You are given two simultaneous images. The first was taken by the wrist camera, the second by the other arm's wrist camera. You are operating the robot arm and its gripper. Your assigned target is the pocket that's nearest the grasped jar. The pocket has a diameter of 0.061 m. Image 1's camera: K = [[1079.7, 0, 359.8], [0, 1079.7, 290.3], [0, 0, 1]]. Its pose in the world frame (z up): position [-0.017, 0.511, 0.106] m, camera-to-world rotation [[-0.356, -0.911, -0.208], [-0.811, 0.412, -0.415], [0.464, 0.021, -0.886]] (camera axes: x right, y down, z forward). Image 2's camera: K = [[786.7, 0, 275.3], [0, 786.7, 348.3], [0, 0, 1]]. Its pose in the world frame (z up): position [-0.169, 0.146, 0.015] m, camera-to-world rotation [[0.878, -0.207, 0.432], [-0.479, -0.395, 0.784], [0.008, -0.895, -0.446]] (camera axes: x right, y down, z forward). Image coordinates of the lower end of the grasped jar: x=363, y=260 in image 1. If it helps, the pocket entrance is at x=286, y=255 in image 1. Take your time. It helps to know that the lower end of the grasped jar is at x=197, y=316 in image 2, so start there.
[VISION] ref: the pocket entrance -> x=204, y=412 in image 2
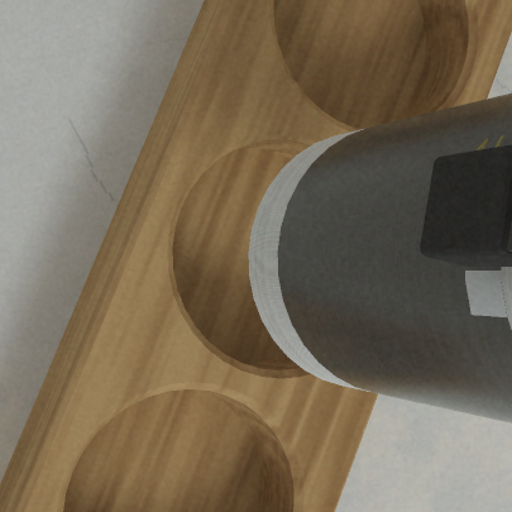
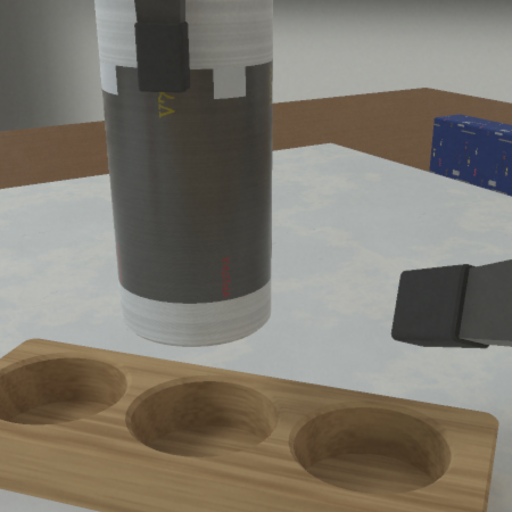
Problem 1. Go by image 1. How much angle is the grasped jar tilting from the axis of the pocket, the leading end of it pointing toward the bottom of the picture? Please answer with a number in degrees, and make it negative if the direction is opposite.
0
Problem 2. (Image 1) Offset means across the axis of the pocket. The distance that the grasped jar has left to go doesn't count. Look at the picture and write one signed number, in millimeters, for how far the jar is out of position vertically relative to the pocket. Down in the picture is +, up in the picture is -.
+2 mm
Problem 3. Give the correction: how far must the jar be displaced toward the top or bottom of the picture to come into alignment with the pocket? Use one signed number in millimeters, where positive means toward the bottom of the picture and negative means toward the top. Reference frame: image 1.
-2 mm
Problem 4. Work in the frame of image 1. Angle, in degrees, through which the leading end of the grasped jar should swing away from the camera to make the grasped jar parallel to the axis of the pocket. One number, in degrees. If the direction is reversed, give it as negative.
0
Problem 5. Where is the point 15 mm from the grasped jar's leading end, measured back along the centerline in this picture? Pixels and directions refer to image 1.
x=395, y=260
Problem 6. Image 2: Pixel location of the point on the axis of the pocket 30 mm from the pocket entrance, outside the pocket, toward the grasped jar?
x=202, y=347
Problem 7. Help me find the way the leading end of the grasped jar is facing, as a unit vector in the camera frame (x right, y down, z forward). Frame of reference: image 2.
[-0.01, 0.89, 0.45]
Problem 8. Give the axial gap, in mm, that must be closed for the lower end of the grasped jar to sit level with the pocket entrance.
43 mm
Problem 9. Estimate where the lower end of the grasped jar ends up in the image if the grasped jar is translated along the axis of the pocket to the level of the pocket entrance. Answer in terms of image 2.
x=201, y=412
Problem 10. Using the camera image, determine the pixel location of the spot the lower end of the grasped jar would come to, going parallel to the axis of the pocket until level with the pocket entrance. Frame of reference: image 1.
x=286, y=261
